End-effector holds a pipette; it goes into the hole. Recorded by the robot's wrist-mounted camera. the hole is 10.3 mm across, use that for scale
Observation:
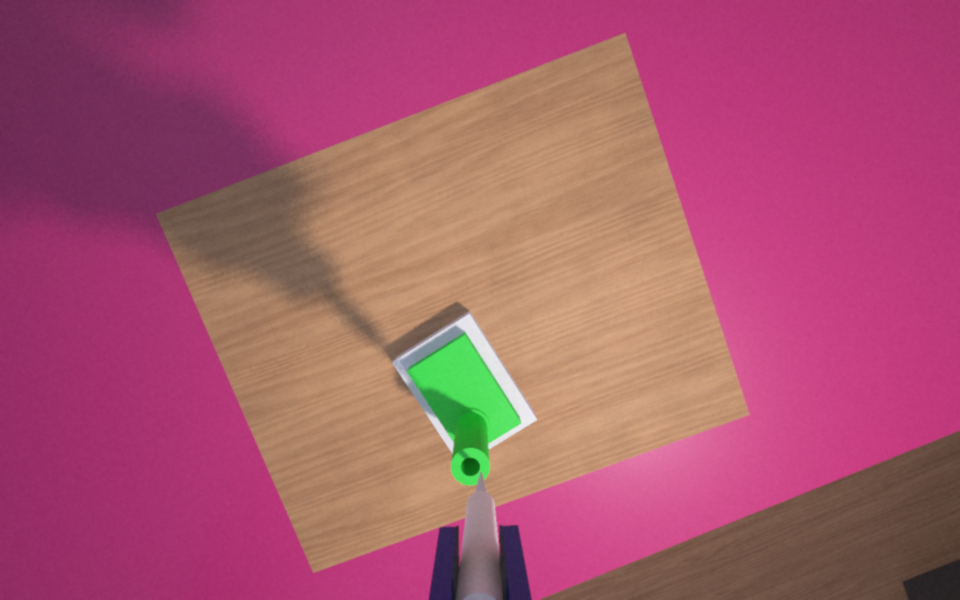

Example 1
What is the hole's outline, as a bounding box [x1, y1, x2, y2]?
[460, 457, 480, 476]
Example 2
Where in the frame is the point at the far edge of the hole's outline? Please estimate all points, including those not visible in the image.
[470, 476]
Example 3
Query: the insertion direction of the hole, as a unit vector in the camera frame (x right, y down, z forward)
[-0.01, -0.08, 1.00]
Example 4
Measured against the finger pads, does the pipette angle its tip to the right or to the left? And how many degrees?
right, 1°
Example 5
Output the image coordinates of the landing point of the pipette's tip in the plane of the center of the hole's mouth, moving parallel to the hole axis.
[481, 470]
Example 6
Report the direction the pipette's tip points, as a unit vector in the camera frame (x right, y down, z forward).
[0.01, 0.18, 0.98]
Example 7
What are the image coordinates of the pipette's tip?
[481, 472]
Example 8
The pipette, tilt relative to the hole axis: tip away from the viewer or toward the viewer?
away
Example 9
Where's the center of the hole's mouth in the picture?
[470, 466]
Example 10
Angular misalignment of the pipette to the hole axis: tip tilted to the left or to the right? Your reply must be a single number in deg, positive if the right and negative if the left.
1
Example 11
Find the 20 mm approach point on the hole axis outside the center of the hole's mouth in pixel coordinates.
[469, 488]
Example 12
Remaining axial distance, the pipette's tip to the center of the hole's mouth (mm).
2.6 mm
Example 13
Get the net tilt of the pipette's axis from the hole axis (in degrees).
15°
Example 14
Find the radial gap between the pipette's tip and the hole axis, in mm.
5.9 mm
